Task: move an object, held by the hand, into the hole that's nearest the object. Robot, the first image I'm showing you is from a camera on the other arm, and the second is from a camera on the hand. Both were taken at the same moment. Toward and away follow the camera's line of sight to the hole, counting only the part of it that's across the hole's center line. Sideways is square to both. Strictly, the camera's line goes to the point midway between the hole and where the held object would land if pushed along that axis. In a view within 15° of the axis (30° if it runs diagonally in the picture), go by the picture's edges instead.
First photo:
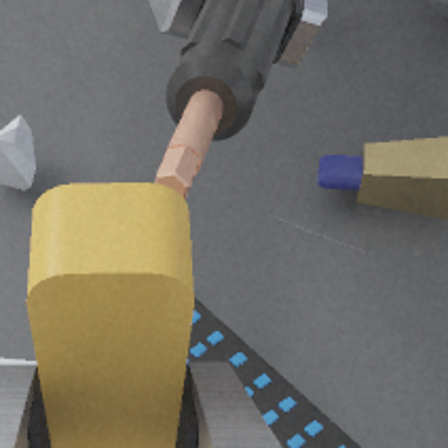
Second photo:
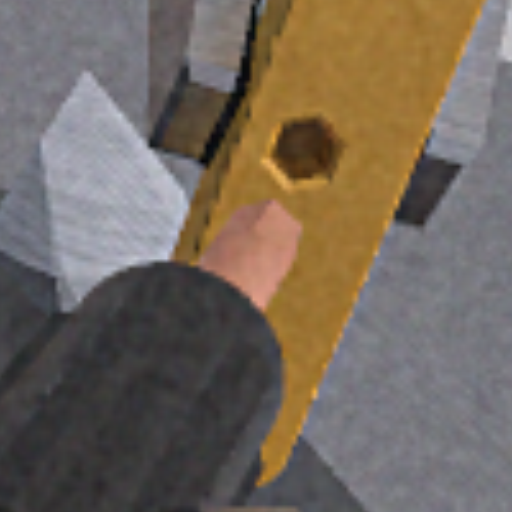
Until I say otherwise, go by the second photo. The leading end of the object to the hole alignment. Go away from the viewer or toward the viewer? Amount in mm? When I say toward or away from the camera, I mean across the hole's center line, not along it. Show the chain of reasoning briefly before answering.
The second photo: leading end at x=266, y=233, hole at x=303, y=153
The first photo: leading end at x=170, y=189, hole at x=127, y=353
Let g be the gap along the axis, d the offset away from the second photo's camera, and s the offset to the right in the second photo
s ≈ -6.9 mm
In the second photo it looks 6.0 mm out along the axis: 0.3 g + 0.95 d + 0.05 s = 6.0
In the first photo it looks 33.7 mm out along the axis: 0.83 g - 0.42 d + 0.37 s = 33.7
Solving: g = 40.6 mm, d = -6.1 mm
=> Away, 6.1 mm
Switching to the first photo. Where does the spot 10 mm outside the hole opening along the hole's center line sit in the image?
x=127, y=309
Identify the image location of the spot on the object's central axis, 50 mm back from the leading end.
x=222, y=70
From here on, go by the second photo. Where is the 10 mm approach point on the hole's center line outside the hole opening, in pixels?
x=313, y=176
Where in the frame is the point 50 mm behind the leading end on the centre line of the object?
x=124, y=439
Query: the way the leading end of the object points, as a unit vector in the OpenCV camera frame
[0.37, -0.51, 0.78]
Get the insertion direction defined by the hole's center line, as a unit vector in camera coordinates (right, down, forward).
[0.05, -0.49, 0.87]
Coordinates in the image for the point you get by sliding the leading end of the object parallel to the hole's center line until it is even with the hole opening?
x=235, y=129
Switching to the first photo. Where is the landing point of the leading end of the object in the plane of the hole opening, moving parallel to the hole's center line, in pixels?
x=177, y=352
